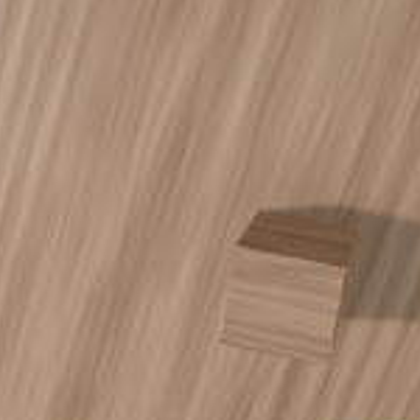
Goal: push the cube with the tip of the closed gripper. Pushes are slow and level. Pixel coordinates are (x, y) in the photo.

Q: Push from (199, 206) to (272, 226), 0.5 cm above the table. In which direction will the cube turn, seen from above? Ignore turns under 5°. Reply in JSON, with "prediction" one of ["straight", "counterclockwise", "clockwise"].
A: {"prediction": "clockwise"}
